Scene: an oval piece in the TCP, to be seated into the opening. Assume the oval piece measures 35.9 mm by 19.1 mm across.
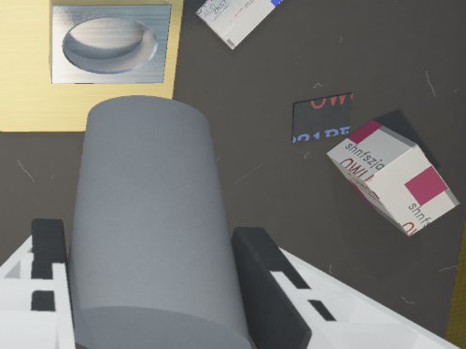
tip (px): (147, 123)
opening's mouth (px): (109, 45)
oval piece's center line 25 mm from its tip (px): (148, 178)
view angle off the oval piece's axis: 35°
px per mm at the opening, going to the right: 2.2
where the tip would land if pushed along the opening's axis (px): (108, 59)
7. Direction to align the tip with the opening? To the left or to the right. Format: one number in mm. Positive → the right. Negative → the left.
0
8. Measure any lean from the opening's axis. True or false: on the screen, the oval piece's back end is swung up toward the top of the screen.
False
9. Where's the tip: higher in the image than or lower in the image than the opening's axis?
lower
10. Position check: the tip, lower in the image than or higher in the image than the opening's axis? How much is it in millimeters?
6 mm lower
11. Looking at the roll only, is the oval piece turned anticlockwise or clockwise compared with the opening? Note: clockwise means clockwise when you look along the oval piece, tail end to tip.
clockwise
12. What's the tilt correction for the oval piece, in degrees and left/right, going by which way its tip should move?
9° left
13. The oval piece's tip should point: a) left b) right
a
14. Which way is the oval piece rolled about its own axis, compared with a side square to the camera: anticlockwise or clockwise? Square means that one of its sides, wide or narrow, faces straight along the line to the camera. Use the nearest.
clockwise
